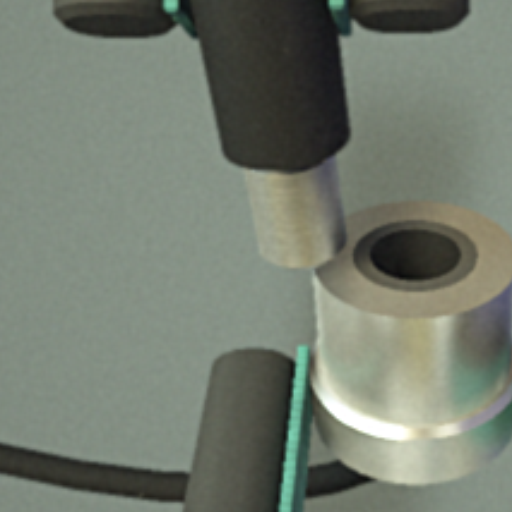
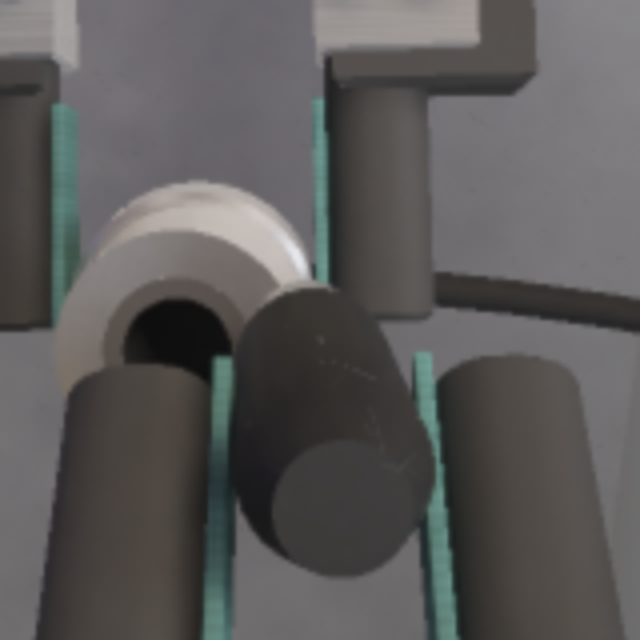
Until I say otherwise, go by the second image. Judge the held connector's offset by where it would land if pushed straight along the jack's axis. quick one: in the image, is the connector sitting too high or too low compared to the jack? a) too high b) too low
a
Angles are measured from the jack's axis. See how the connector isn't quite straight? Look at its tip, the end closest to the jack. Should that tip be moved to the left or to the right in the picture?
Right
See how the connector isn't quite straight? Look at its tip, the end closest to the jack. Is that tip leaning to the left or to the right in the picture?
Left
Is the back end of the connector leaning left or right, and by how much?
Right, 3.5°
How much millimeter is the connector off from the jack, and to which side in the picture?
12 mm to the right
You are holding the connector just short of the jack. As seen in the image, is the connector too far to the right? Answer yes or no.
Yes
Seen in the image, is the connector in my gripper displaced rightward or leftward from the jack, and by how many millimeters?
Rightward, 12 mm
